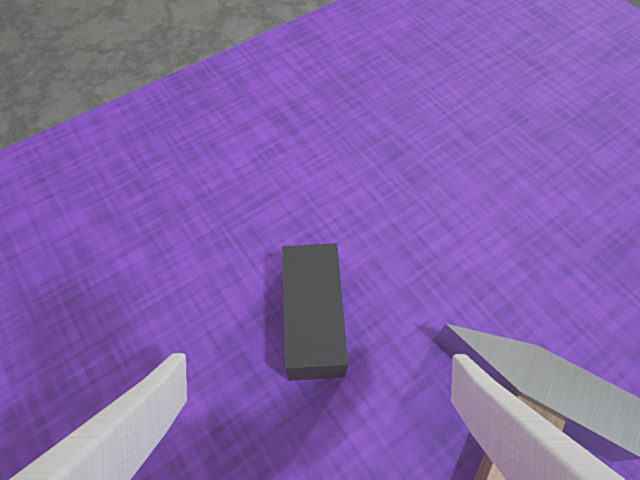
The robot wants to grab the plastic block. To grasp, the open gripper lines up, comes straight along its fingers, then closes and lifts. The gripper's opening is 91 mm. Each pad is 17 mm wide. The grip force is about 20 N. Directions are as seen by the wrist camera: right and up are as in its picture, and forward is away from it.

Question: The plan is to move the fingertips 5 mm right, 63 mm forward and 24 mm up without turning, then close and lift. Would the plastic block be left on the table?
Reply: No
